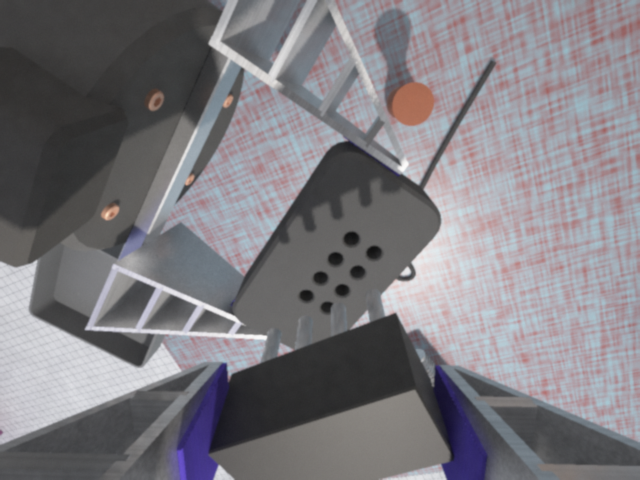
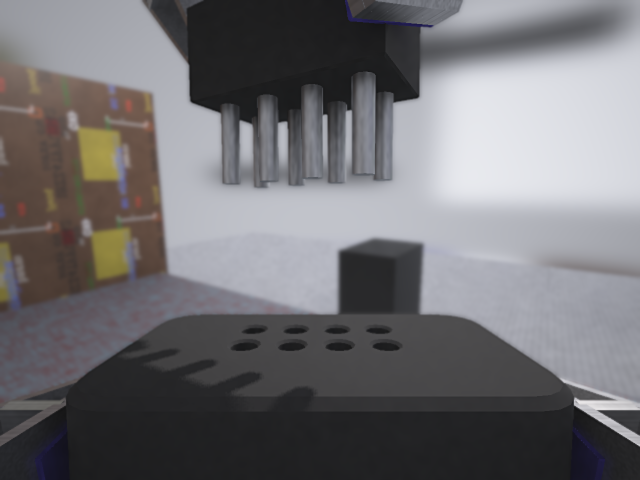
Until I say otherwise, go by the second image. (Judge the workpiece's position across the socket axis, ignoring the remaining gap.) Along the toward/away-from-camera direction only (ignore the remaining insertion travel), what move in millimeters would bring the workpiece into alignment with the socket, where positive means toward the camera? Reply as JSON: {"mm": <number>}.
{"mm": -4.3}
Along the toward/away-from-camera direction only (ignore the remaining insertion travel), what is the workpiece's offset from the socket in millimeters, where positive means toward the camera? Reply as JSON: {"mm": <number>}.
{"mm": 4.3}
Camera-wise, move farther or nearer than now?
Farther
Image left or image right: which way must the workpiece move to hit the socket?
Image right
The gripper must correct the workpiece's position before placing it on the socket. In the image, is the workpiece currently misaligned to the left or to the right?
To the left
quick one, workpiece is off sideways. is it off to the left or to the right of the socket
to the left
